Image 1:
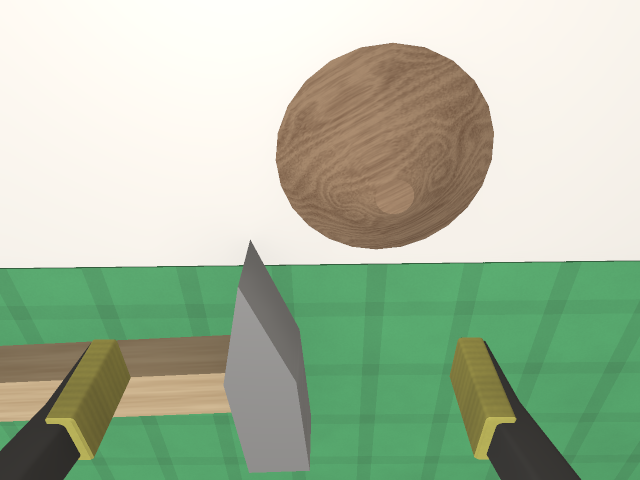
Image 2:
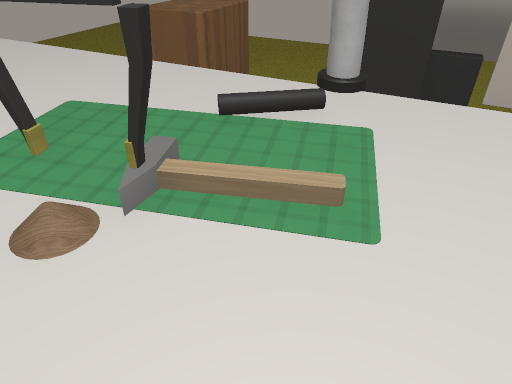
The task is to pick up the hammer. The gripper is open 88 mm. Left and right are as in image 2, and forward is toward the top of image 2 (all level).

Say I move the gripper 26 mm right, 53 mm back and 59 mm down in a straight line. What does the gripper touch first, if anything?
The cone
